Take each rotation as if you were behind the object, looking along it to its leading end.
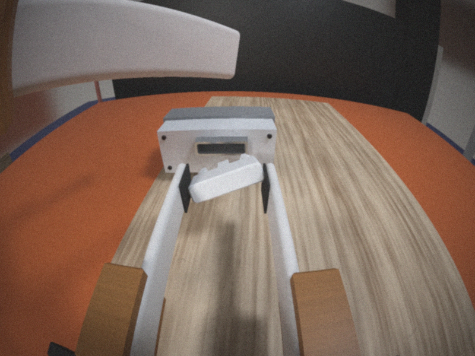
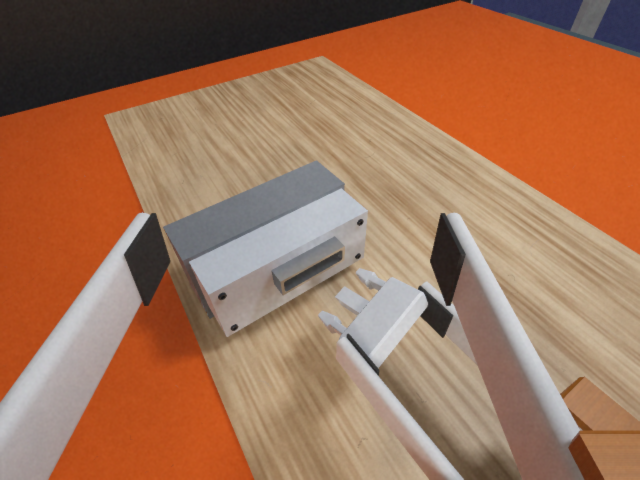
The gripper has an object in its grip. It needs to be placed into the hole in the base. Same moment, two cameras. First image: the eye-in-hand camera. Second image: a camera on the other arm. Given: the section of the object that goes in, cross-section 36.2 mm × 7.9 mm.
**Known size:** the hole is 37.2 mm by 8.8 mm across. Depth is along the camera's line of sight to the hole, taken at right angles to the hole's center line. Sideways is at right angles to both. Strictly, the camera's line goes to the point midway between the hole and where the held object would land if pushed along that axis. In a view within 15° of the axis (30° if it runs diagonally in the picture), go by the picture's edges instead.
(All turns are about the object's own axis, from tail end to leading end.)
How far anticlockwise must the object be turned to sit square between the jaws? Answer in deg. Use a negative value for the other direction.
-19
